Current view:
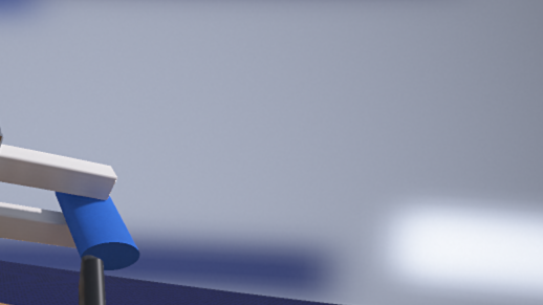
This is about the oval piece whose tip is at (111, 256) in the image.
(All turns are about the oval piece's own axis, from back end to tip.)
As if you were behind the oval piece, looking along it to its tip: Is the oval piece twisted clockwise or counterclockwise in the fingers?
clockwise

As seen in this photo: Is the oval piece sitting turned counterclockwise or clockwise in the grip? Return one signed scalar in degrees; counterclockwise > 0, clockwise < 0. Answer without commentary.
6.8

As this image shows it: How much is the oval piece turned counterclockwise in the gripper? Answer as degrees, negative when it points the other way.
6.8

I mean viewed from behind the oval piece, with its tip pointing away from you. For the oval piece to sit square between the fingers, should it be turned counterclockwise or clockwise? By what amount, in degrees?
counterclockwise, 6.8 deg
